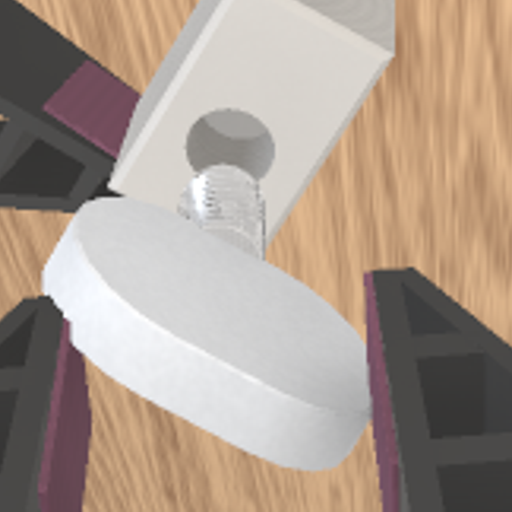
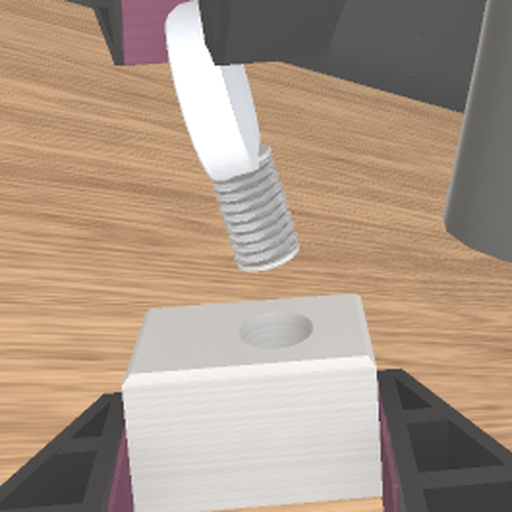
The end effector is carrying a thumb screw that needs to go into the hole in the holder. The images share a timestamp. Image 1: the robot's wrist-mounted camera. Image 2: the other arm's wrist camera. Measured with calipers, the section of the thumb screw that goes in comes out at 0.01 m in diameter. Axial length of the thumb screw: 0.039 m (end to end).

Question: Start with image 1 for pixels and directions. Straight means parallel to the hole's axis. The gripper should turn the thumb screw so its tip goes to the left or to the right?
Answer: So the tip goes to the right.
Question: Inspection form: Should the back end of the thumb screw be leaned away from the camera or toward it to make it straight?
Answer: The back end should be leaned 12° away from the camera.
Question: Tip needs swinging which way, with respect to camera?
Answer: Toward the camera.
